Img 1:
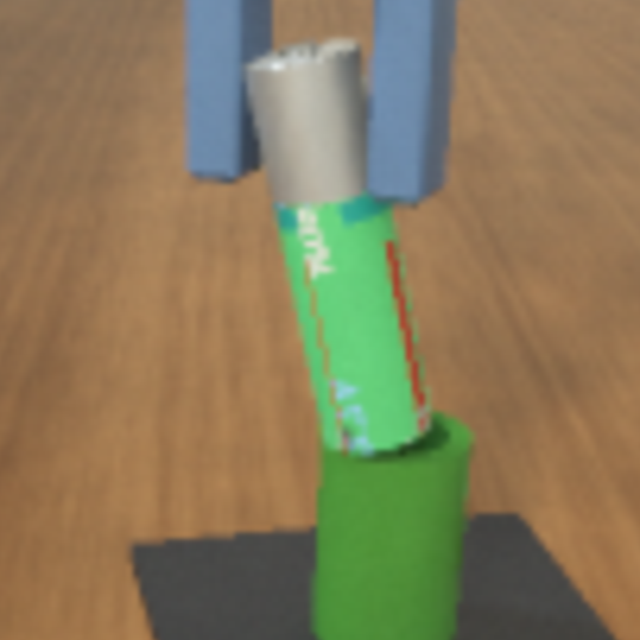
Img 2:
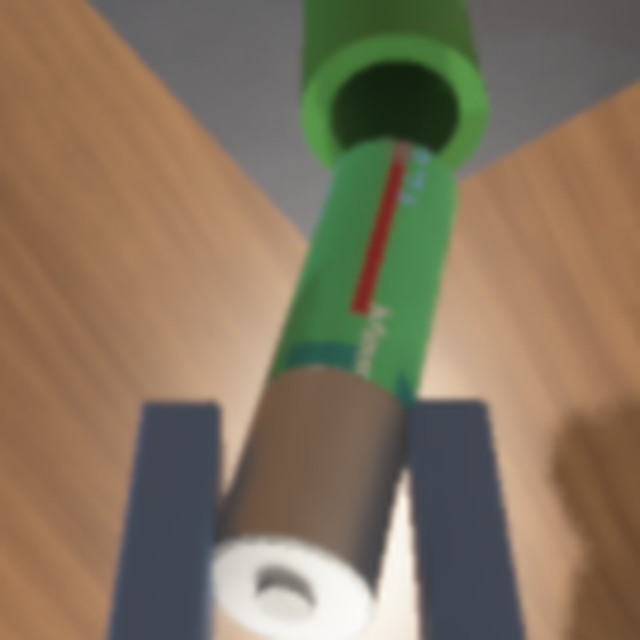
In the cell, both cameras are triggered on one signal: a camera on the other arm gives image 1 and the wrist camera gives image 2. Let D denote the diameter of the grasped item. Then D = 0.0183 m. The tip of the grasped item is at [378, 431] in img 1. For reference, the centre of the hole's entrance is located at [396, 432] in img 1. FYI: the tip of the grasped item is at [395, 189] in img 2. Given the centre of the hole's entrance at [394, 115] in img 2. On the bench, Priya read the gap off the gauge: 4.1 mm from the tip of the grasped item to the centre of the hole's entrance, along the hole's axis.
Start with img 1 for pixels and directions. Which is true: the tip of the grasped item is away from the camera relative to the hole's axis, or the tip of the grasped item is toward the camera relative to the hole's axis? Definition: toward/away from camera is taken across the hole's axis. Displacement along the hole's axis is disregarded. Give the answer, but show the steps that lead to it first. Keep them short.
Img 1: leading end at [378, 431], hole at [396, 432]
Img 2: leading end at [395, 189], hole at [394, 115]
Let g be the gap along the axis, d the offset away from img 1's camera, and s the offset to the right in img 1
s ≈ -3.0 mm
In img 1 it looks 0.0 mm out along the axis: 0.92 g + 0.4 d = 0.0
In img 2 it looks 10.5 mm out along the axis: 0.55 g - 0.82 d - 0.16 s = 10.5
Solving: g = 4.1 mm, d = -9.5 mm
So: toward
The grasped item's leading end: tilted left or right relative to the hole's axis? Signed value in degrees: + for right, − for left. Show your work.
Leading end at [378, 431]
50 mm back along its center line: [319, 145]
If it were straight, that would be at [394, 141]
The difference has a component of 75.0 px left
At about 6.45 px/mm, that's 75.0 / 6.45 = 11.6 mm
Its tail end leans asin(11.6 / 50) = 13° that way, so its leading end points right
So: 13
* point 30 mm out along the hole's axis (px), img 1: [406, 269]
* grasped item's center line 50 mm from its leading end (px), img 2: [319, 474]
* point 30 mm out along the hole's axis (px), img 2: [409, 251]
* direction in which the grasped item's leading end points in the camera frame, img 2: [0.22, -0.56, 0.80]
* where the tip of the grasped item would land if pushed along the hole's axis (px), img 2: [393, 172]
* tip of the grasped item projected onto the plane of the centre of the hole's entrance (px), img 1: [377, 453]
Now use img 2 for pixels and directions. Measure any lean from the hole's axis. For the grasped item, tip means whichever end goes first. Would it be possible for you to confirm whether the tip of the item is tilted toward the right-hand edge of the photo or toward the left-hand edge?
It is tilted toward the right-hand edge.
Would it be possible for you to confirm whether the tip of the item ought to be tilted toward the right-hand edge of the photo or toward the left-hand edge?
It ought to be tilted toward the left-hand edge.
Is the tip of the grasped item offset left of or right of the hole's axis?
left
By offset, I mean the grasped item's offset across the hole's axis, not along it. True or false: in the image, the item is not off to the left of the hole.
False
